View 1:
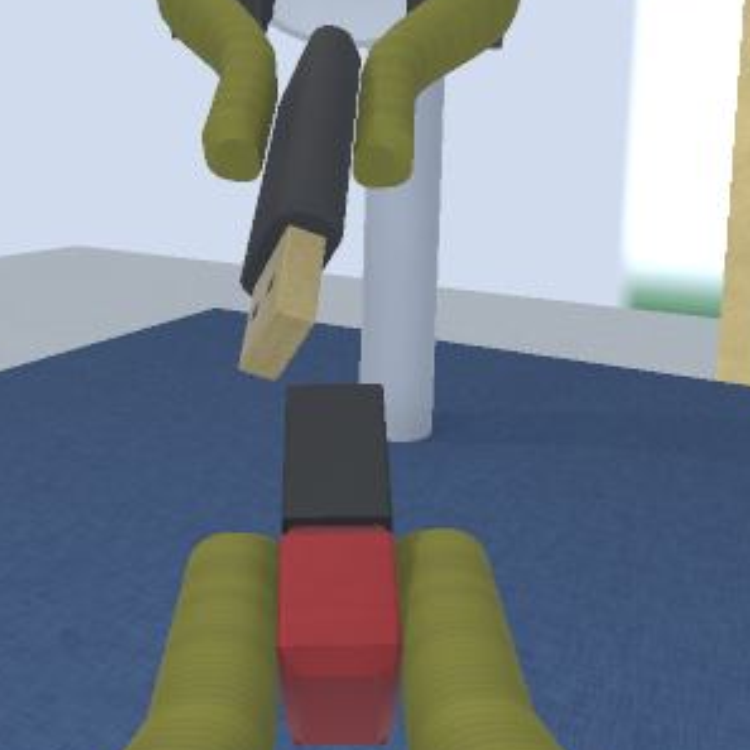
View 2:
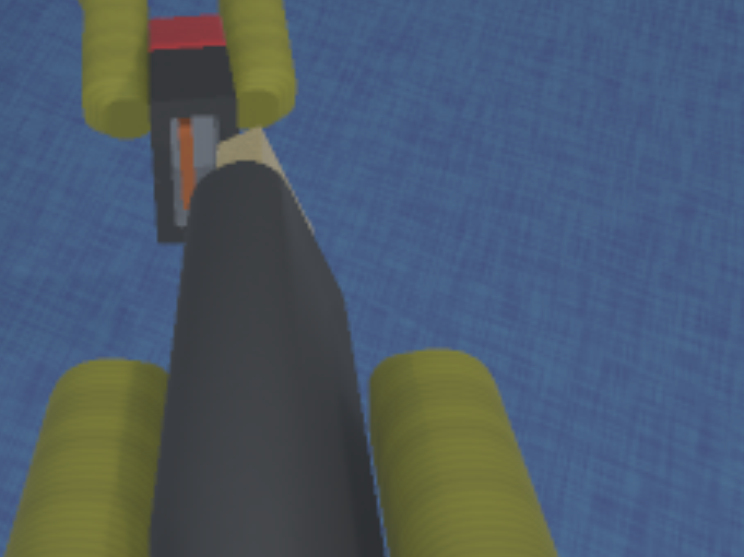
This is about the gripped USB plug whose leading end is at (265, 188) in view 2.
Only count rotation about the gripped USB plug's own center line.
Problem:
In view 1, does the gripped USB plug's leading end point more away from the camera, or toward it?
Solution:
Toward
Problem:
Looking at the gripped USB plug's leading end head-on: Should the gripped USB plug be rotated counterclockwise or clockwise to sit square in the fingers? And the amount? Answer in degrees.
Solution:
Counterclockwise, 23°
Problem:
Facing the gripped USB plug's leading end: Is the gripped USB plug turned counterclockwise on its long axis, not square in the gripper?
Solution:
No
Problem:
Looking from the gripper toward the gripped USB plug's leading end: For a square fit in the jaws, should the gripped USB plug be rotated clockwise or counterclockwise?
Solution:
Clockwise
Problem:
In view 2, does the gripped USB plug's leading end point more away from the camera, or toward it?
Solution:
Away
